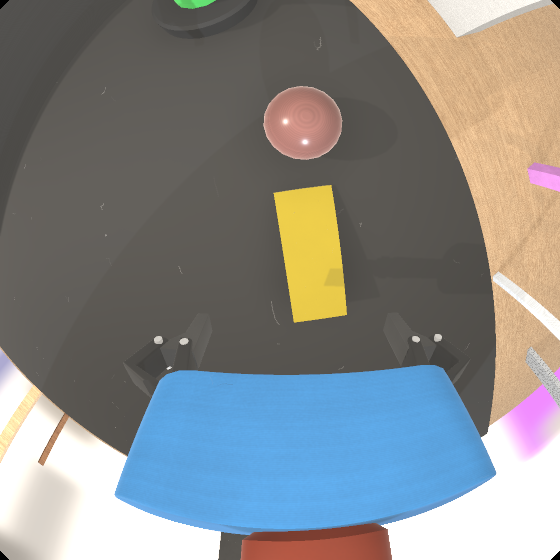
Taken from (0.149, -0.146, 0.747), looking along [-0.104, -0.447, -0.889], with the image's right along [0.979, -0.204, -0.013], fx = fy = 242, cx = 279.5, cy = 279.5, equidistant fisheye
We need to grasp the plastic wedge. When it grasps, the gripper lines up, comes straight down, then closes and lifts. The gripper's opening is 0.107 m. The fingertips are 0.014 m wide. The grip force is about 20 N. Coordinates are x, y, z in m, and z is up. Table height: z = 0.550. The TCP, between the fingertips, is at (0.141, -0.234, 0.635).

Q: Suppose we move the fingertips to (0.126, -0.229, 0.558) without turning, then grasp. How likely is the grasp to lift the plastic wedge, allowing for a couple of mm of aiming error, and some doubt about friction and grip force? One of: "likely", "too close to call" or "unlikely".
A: too close to call
